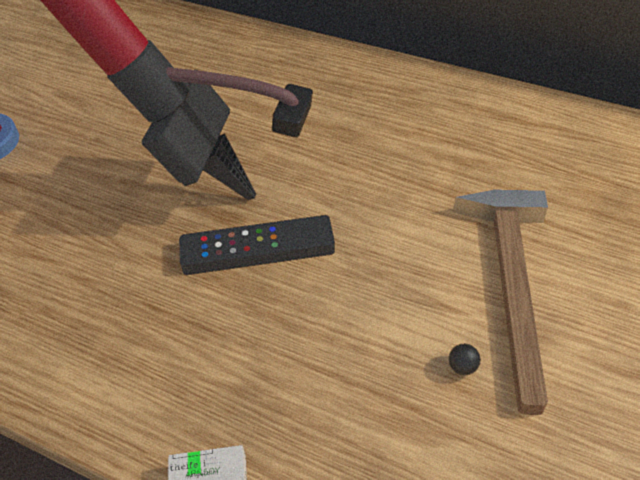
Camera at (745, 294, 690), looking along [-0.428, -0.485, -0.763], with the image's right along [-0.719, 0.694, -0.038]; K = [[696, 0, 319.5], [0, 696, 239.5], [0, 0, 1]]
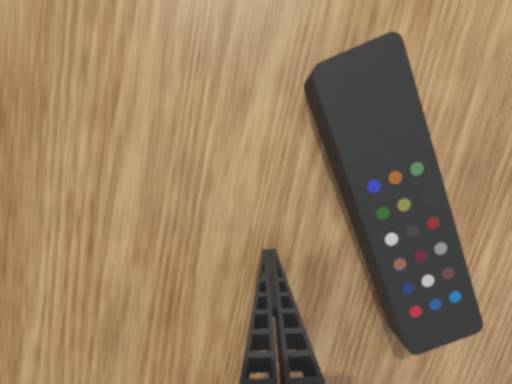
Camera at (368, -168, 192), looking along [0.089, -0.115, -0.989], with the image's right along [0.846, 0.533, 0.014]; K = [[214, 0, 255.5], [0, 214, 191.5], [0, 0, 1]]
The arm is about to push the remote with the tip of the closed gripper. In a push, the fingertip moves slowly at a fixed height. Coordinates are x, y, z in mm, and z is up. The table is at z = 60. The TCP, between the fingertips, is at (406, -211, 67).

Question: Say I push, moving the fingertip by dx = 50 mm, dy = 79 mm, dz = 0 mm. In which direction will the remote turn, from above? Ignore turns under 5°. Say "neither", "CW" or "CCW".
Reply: CW

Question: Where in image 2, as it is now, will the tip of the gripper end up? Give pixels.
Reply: (412, 188)

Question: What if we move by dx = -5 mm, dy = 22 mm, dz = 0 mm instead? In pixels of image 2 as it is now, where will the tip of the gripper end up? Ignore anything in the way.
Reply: (281, 221)

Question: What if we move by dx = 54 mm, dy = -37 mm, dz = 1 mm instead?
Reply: (307, 342)
